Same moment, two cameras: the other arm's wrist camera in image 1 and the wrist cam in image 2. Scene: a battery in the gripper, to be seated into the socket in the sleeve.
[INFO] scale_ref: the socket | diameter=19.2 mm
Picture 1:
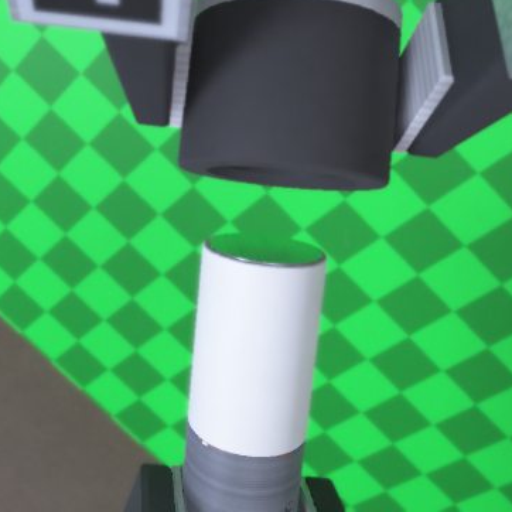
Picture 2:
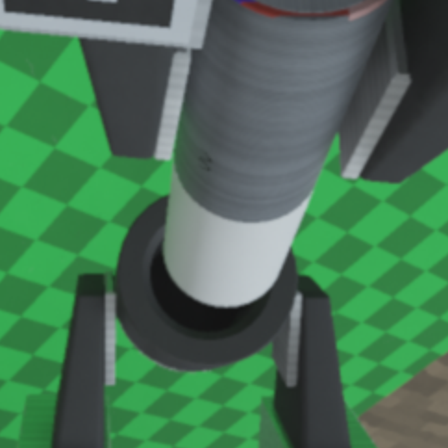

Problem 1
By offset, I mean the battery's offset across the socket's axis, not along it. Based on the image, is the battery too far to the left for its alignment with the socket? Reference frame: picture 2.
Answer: No
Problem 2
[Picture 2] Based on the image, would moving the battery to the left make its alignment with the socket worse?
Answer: No
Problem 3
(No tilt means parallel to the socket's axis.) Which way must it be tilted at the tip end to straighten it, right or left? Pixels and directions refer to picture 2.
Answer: left
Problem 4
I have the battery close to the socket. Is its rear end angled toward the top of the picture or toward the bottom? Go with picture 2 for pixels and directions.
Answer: Top
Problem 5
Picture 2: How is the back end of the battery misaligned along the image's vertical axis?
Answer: Tilted up
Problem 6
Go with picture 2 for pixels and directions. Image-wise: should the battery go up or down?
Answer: Down
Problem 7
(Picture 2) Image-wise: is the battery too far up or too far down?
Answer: Too far up
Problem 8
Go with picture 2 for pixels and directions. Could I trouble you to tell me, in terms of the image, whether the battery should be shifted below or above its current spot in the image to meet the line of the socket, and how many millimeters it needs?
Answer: Below, 1.8 mm
